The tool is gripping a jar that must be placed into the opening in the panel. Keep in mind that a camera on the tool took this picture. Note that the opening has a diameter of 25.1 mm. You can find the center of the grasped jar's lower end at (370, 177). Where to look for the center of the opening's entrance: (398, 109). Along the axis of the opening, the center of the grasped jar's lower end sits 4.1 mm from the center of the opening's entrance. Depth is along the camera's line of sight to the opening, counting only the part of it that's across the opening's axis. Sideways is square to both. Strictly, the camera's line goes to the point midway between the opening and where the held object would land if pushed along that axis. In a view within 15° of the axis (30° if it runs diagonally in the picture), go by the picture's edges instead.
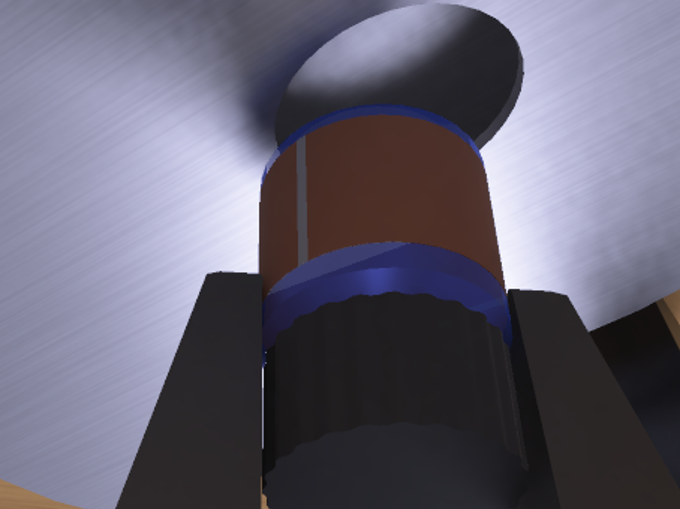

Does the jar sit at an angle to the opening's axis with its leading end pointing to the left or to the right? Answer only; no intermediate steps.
Right
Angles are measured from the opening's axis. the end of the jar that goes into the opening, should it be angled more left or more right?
left
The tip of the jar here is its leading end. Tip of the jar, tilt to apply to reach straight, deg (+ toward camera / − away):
7.3°
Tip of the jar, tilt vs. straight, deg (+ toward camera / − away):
-7.3°
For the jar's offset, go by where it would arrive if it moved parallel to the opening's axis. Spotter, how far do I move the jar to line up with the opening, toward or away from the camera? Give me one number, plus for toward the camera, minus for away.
+3.1 mm
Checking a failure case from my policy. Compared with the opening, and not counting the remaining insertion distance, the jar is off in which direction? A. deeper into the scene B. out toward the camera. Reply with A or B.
A
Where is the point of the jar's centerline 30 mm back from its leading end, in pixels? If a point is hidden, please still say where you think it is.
(389, 433)
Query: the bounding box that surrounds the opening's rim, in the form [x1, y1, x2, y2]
[275, 3, 523, 195]
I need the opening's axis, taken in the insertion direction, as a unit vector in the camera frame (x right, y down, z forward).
[-0.17, -0.83, 0.53]
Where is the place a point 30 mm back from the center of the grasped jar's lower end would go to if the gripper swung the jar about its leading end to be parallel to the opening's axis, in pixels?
(459, 438)
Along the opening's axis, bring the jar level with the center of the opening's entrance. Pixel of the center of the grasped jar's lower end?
(360, 147)
